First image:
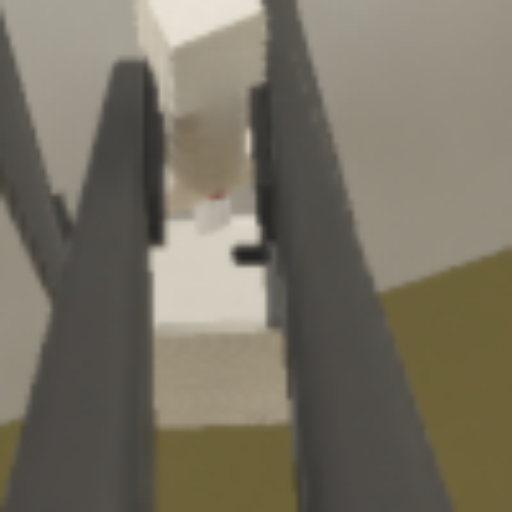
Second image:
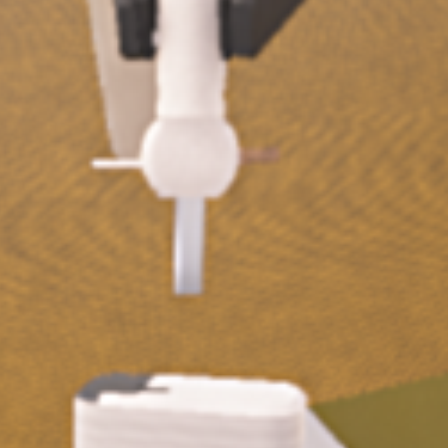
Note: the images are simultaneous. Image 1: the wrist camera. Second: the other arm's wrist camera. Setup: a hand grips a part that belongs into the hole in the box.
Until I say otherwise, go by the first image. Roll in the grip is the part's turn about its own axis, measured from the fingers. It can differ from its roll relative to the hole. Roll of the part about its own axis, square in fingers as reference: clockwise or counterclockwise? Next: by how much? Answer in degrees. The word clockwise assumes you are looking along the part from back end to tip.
Can't tell exactly from this view: somewhere between 8° clockwise and 31° counterclockwise. A closer look or another angle would help.
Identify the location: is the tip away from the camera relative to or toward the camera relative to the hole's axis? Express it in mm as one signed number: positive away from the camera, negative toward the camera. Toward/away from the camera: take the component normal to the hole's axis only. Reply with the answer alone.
0
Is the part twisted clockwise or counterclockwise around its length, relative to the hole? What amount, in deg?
Unclear from this view: probably between 11° clockwise and 28° counterclockwise. I'd look again from closer, or from another side.
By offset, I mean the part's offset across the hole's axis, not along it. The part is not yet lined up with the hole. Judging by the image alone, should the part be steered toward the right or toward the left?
Toward the right
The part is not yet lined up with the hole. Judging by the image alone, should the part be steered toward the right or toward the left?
Toward the right
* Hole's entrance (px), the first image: (250, 254)
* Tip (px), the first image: (211, 222)
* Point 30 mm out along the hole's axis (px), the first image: (249, 173)
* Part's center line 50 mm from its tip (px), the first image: (200, 49)
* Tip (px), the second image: (188, 293)
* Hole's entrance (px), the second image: (154, 389)
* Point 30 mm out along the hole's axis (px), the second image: (157, 169)
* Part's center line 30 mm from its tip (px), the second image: (191, 56)
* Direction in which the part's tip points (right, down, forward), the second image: [0.01, 0.94, 0.34]
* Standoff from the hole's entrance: 14 mm
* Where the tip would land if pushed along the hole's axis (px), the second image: (185, 391)
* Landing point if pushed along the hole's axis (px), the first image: (214, 257)
